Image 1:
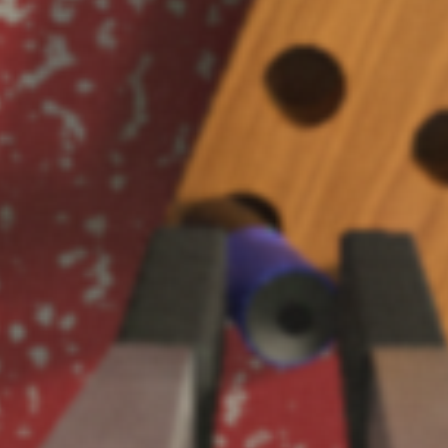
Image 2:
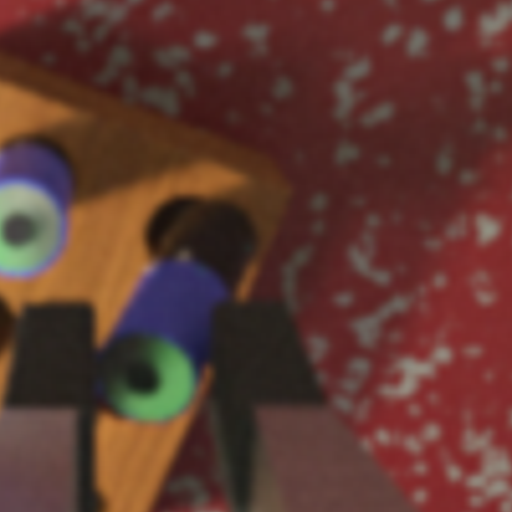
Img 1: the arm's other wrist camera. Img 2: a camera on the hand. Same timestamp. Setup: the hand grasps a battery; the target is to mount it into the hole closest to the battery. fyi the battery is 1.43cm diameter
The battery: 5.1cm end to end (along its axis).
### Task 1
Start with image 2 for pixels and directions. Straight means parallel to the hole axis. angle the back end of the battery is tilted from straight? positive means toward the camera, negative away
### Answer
-2°
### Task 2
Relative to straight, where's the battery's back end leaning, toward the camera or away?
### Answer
It's leaning away from the camera.
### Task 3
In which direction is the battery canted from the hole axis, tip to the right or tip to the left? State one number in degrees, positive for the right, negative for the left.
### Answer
16
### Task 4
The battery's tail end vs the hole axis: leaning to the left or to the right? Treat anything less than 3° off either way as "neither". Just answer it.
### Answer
Left
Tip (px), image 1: [216, 235]
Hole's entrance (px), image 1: [242, 230]
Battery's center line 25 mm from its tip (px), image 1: [249, 270]
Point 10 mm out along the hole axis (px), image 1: [240, 249]
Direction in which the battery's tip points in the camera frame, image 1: [-0.26, -0.23, 0.94]
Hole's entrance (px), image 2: [187, 236]
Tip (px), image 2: [215, 237]
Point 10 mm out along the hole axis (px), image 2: [191, 253]
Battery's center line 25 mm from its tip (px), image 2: [184, 299]
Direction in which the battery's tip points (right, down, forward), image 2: [0.27, -0.41, 0.87]
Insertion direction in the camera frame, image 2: [0.01, -0.32, 0.95]
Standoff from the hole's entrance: 2.0 mm
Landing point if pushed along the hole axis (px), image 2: [214, 234]
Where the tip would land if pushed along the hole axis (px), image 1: [217, 231]
